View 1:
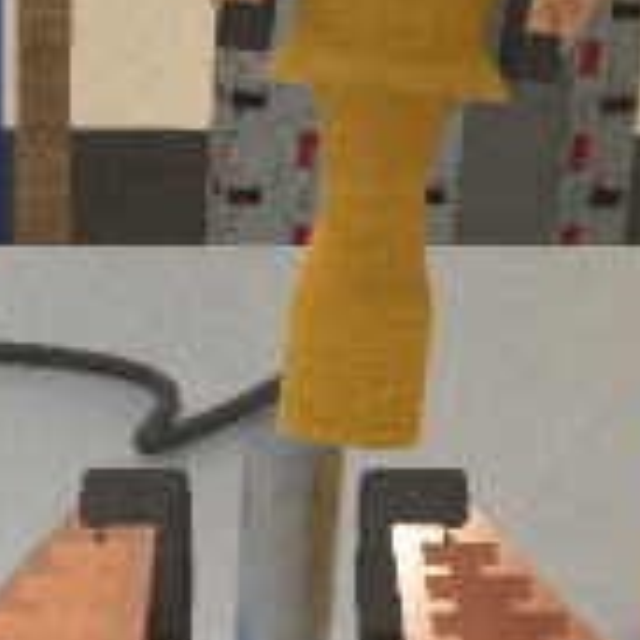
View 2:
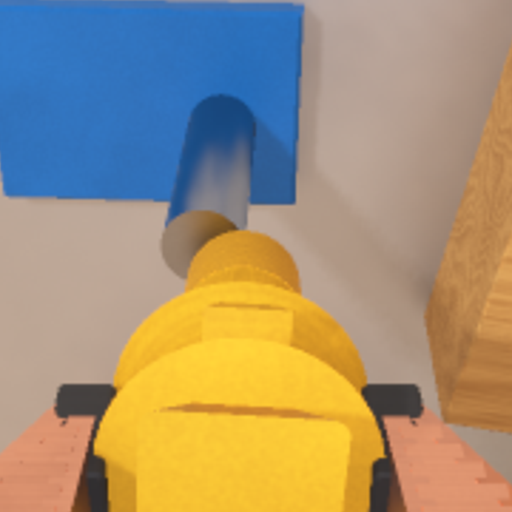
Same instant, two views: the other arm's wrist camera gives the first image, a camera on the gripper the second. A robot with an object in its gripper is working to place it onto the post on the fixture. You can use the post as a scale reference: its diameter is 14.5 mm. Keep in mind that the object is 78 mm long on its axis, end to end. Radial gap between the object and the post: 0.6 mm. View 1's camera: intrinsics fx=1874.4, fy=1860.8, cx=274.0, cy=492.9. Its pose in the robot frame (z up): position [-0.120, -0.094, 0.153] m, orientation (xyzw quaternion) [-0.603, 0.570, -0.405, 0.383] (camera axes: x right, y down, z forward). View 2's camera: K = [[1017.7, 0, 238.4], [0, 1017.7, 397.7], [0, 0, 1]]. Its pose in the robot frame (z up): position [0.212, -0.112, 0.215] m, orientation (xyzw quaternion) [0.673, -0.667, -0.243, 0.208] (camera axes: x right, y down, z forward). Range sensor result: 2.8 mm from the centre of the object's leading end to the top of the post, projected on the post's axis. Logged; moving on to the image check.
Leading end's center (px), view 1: (347, 436)
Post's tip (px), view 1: (294, 438)
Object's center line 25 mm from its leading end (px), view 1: (366, 255)
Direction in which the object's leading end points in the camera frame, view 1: [-0.09, 0.98, 0.18]
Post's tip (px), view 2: (202, 248)
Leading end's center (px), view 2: (243, 285)
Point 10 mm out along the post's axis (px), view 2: (197, 277)
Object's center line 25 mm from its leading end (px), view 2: (242, 339)
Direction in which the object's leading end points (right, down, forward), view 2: [0.01, -0.43, 0.90]
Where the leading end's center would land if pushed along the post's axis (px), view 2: (244, 276)
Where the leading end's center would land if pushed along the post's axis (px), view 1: (345, 455)
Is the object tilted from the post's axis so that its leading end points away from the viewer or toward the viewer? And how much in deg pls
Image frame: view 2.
Away, 12 degrees
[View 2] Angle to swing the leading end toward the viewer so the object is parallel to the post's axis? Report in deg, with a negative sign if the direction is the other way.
12
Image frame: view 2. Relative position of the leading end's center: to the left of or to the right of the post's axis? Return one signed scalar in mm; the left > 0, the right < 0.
-7.8
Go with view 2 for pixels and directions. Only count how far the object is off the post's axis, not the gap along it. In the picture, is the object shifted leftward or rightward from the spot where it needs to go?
It's shifted rightward.
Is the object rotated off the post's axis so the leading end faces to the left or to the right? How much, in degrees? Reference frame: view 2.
Left, 1 degree
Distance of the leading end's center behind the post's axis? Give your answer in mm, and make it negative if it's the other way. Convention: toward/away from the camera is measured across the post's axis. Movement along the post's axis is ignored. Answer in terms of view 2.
4.6
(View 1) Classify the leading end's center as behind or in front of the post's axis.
In front
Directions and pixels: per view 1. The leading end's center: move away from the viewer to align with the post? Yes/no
Yes
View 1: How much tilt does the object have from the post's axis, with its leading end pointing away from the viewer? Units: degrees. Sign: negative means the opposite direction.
-12
